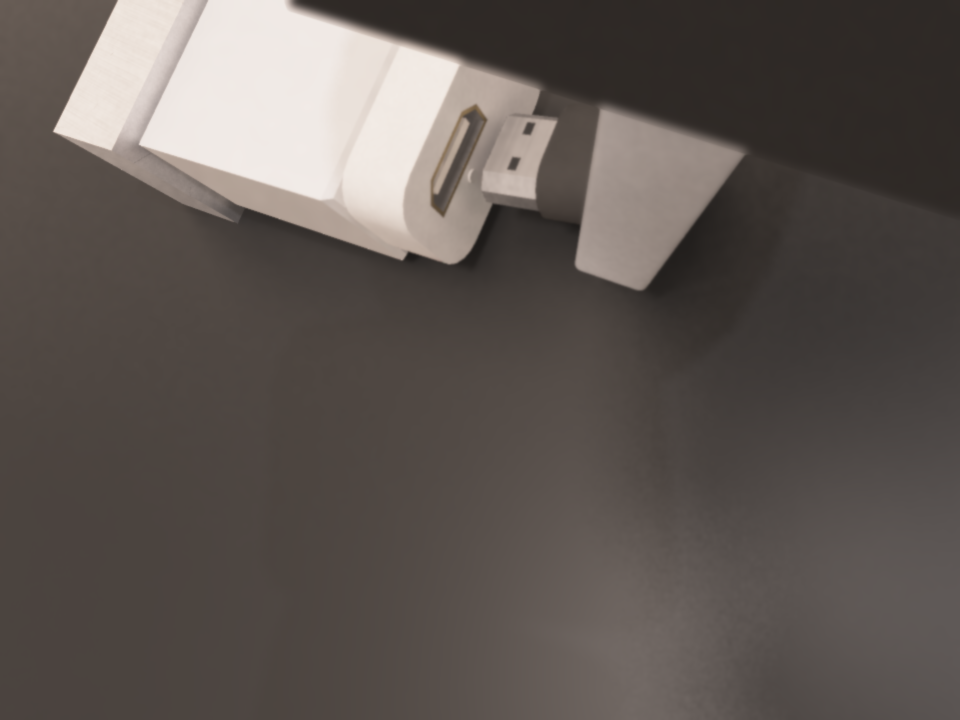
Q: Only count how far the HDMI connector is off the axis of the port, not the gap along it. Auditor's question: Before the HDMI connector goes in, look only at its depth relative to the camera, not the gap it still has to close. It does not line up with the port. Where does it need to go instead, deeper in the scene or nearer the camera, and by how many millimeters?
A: Nearer the camera, 6.5 mm
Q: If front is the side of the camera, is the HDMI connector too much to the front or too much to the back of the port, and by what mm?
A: Too much to the back, 6.5 mm.
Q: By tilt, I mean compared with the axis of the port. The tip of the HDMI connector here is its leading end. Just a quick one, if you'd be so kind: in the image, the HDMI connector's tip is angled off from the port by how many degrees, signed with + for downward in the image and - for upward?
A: +4°
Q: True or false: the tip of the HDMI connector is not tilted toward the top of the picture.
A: True
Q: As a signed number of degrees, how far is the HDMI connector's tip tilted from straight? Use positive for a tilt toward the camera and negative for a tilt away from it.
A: +7°
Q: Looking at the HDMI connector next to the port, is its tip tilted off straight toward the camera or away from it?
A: Its tip is tilted off toward the camera.
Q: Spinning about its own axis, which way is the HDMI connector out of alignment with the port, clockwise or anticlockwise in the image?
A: It's out clockwise.
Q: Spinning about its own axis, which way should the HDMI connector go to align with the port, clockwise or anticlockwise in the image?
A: It should go anticlockwise.
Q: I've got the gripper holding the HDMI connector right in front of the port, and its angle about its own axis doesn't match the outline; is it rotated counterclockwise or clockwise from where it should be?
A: It's rotated 11° clockwise from where it should be.
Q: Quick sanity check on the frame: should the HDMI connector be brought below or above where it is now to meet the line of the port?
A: Below
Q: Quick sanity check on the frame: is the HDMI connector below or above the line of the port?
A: Above
